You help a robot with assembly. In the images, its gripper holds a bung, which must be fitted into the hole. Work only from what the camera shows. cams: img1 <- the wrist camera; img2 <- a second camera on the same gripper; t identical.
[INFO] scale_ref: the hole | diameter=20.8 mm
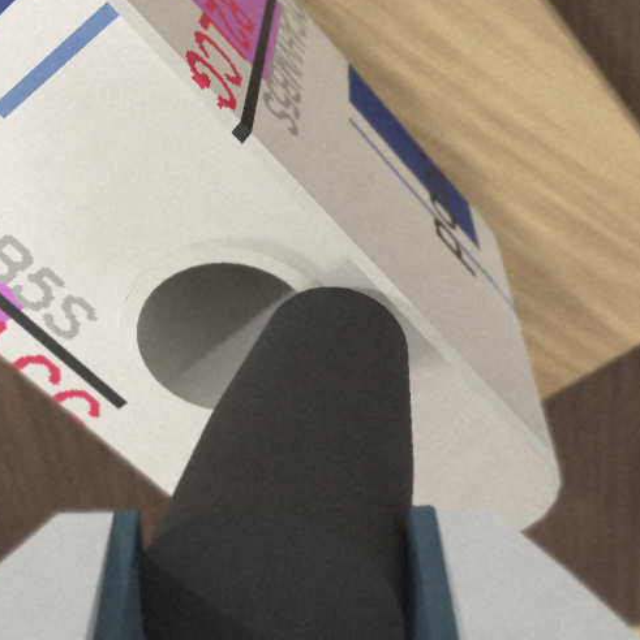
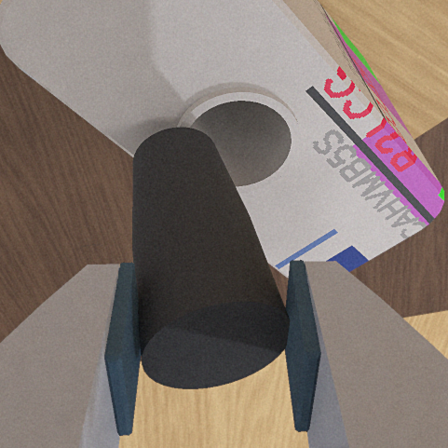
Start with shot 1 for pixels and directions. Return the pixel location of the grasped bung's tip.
(335, 350)
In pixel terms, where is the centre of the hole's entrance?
(227, 340)
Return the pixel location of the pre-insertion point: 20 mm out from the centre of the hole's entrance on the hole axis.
(208, 463)
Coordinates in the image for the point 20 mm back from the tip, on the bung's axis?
(305, 464)
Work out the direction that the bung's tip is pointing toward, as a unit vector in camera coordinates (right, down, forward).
[0.17, -0.44, 0.88]
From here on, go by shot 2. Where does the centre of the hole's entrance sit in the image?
(238, 145)
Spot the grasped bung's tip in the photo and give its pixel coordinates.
(175, 160)
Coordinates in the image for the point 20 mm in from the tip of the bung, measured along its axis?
(194, 242)
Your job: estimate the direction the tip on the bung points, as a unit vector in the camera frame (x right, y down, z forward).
[-0.22, -0.60, 0.77]
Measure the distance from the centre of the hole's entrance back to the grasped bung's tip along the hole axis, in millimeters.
2
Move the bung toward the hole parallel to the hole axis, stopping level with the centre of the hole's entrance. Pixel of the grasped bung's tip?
(175, 152)
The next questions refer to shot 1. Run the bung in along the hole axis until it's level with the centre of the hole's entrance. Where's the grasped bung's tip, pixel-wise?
(335, 337)
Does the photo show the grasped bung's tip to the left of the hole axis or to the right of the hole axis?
Right
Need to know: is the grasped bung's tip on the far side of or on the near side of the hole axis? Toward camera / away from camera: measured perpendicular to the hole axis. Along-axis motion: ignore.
Near side
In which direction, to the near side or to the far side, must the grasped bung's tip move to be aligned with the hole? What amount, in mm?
2 mm to the far side
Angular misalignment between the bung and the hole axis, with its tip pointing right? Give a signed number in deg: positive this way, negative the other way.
+8
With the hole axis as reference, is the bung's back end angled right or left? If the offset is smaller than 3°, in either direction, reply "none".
Left
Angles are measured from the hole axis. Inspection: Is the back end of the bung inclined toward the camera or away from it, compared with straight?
The back end is inclined 3° toward the camera.
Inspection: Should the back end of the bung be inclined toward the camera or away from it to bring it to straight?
The back end should be inclined 3° away from the camera.
